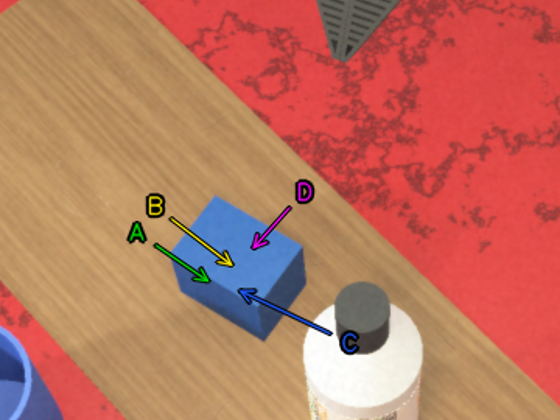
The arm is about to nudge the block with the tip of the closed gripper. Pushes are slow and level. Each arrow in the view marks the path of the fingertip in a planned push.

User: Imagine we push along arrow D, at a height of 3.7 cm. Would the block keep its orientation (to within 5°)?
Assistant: Yes.
